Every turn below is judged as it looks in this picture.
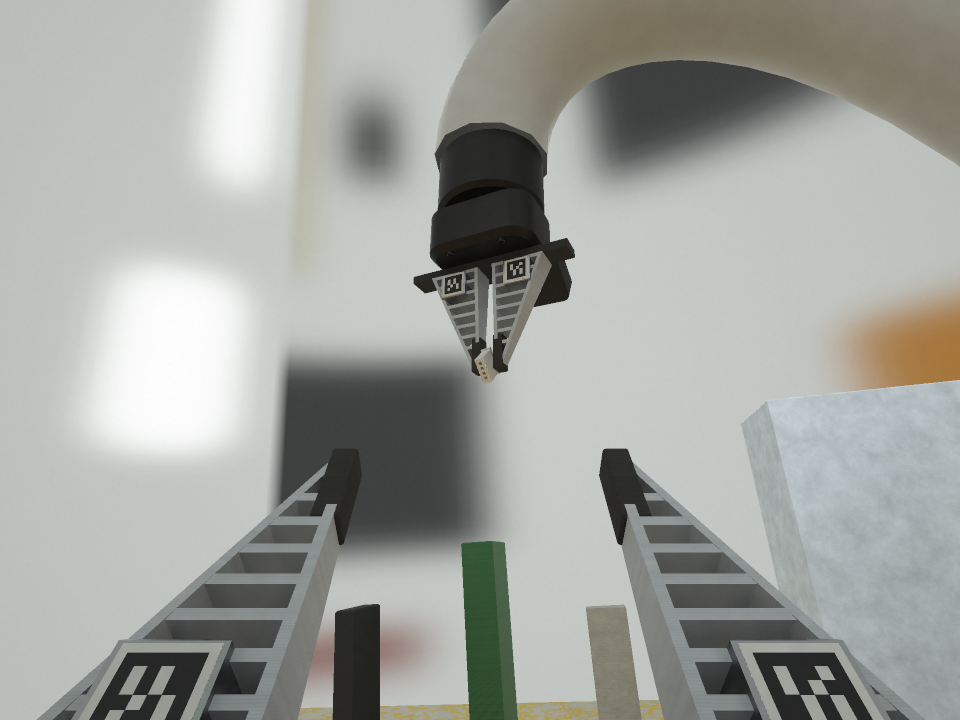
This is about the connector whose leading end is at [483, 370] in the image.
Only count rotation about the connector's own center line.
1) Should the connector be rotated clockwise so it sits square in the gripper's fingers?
yes
